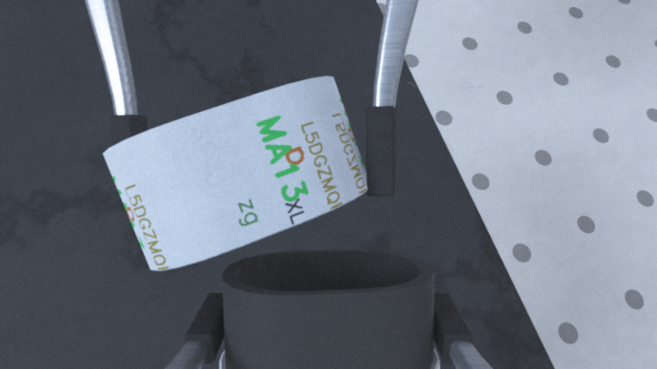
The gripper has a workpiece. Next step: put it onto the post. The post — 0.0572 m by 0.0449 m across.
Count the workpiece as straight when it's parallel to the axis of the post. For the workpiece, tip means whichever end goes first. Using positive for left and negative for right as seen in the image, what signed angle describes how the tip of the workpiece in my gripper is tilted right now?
-19°
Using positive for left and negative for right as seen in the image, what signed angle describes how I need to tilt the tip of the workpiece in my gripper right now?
19°
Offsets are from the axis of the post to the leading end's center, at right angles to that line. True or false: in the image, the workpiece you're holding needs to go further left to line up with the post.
False
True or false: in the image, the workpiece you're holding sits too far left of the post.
True
